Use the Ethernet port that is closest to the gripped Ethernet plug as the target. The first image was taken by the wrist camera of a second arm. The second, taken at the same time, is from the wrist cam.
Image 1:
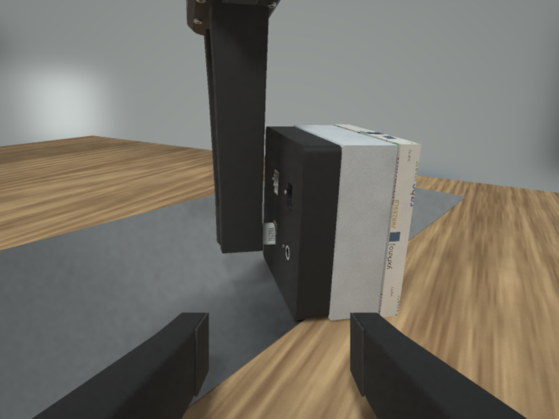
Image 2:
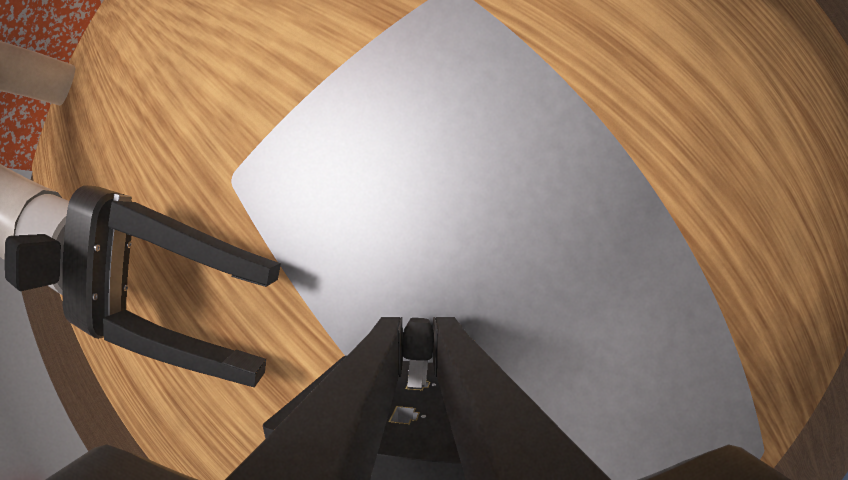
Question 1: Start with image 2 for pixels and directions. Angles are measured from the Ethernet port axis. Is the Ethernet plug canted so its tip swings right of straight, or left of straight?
Left

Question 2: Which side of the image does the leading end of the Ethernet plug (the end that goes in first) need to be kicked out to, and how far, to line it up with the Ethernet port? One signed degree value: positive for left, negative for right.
-5°

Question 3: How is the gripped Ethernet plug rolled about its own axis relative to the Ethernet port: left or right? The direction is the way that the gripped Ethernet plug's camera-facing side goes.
Right

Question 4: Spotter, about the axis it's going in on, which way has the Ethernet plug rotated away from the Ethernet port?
Counterclockwise
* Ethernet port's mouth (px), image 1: (274, 232)
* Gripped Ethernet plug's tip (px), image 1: (274, 233)
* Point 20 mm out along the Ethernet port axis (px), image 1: (241, 234)
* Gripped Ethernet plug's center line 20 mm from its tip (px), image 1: (240, 235)
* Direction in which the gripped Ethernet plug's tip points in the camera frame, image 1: [0.99, -0.05, 0.15]
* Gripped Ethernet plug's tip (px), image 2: (414, 382)
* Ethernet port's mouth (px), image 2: (416, 383)
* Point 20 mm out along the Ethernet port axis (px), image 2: (416, 346)
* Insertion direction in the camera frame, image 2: [0.00, 1.00, 0.00]
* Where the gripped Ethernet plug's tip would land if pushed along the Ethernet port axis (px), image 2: (414, 383)
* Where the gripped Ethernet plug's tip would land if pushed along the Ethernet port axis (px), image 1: (275, 233)

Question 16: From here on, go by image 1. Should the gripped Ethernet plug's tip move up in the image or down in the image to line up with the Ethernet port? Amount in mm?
0.4 mm up
